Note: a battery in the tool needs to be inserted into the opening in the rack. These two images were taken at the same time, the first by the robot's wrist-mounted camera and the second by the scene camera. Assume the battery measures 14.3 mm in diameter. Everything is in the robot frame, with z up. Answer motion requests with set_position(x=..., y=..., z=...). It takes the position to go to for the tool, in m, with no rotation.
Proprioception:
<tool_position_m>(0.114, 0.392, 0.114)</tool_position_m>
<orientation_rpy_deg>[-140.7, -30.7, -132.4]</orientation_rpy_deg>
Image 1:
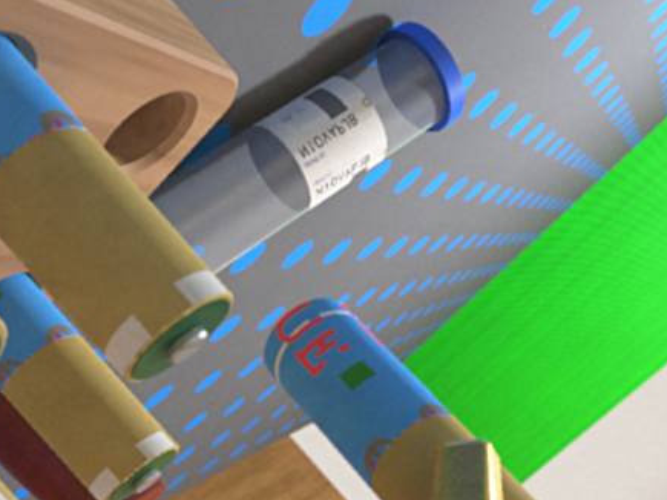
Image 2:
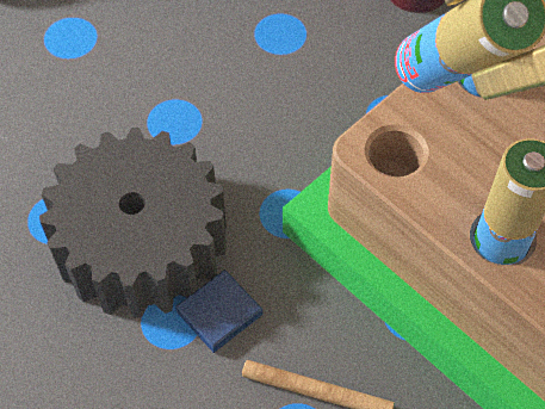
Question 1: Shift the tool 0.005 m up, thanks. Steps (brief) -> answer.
Now at (0.114, 0.392, 0.114)
Move by (0.000, 0.000, 0.005)
x: 0.114 + 0.000 = 0.114
y: 0.392 + 0.000 = 0.392
z: 0.114 + 0.005 = 0.119
Answer: set_position(x=0.114, y=0.392, z=0.119)
